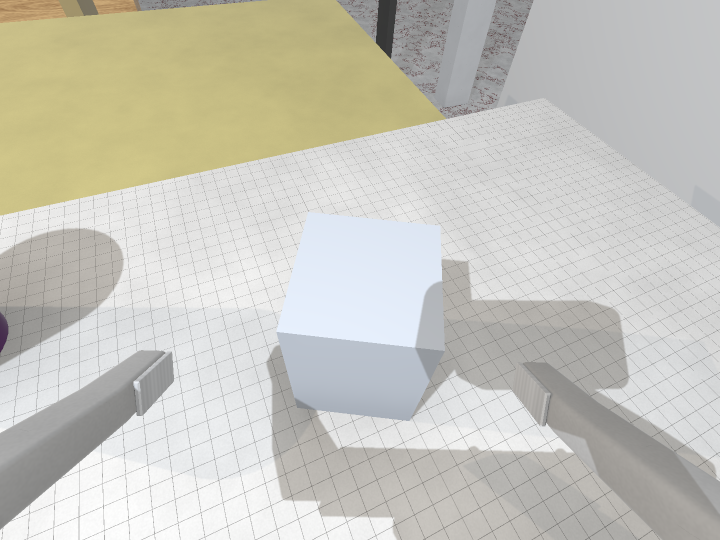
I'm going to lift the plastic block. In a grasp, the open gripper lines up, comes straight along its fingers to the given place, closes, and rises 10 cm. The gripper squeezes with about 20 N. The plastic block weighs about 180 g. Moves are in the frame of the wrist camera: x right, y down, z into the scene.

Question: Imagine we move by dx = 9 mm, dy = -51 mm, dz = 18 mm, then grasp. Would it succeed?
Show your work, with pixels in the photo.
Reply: Open fingertips: (223, 212) and (518, 224)
Their height above the table: 80 mm
Way in: clear.
Between the pads: nothing. They close 4 mm to the side of it.
Answer: No

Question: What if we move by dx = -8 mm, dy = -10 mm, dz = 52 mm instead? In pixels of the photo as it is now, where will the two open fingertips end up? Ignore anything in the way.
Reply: (211, 315) and (449, 323)

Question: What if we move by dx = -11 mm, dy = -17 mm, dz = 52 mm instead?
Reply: (205, 299) and (442, 307)
